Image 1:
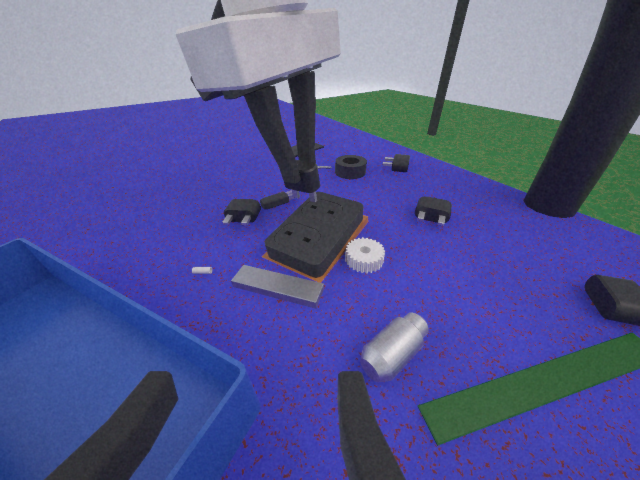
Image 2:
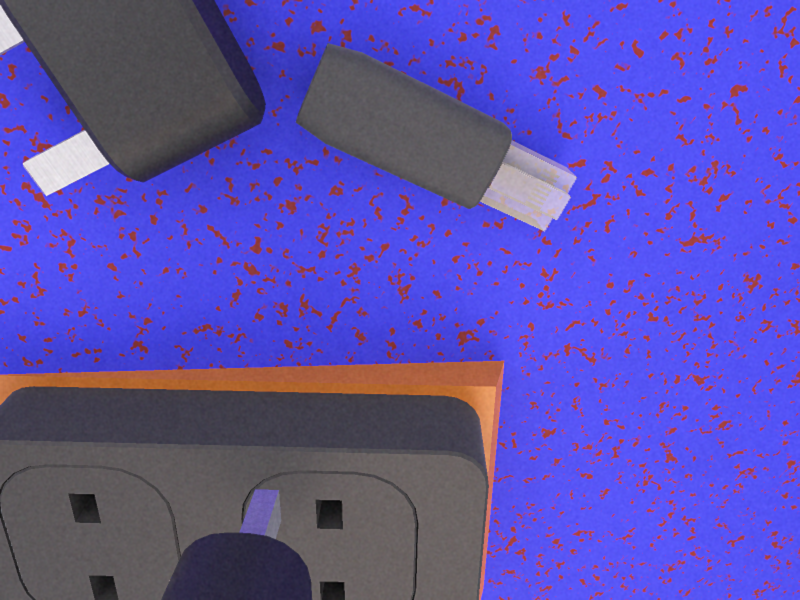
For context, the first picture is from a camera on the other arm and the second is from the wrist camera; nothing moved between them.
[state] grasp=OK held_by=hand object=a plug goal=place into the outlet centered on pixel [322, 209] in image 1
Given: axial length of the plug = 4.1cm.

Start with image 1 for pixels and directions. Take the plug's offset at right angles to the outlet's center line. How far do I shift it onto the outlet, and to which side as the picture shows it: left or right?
17.2 mm to the right
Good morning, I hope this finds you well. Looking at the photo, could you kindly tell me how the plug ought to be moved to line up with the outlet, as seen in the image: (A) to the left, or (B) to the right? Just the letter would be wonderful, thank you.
B
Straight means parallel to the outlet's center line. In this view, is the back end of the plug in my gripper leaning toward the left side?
Yes
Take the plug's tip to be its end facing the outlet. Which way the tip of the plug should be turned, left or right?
It should be turned to the left.
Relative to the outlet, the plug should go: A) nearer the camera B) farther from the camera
A
